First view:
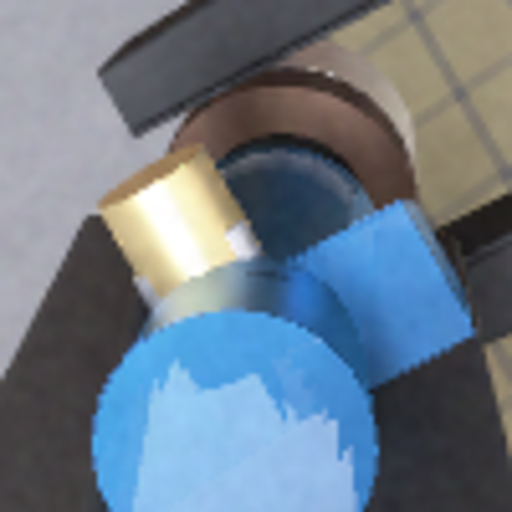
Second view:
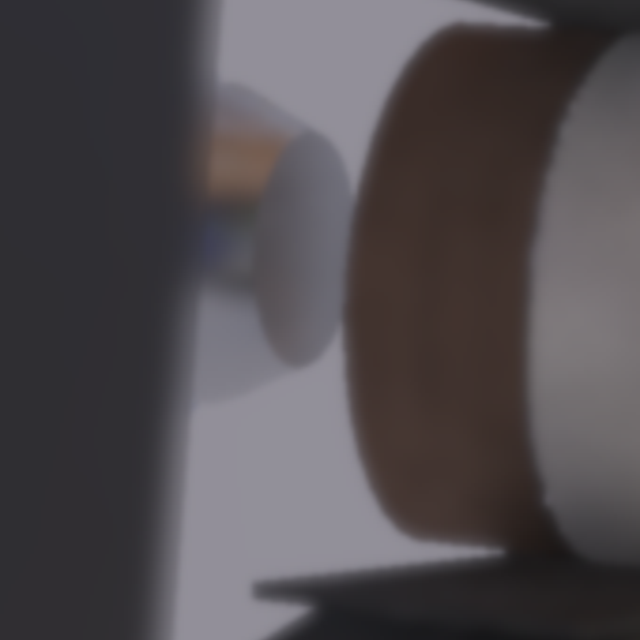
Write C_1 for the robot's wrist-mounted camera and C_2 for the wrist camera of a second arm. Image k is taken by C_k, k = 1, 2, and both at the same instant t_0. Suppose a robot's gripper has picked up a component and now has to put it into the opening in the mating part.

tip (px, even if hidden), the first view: [280, 225]
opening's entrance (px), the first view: [283, 217]
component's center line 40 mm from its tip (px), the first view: [245, 394]
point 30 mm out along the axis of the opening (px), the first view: [257, 326]
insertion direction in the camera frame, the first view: [0.04, -0.13, 0.99]
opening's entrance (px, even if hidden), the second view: [454, 283]
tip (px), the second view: [306, 250]
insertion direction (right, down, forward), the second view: [0.96, 0.10, -0.27]
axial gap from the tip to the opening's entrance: 7.0 mm
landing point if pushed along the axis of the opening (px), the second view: [449, 262]
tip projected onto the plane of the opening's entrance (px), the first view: [286, 203]

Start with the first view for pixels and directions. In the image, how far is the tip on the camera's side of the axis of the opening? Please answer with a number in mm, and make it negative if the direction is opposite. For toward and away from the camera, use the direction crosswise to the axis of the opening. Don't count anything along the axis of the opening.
1.3

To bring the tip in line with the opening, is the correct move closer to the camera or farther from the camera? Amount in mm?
farther, 1.3 mm

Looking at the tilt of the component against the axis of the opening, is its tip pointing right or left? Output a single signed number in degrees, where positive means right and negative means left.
0
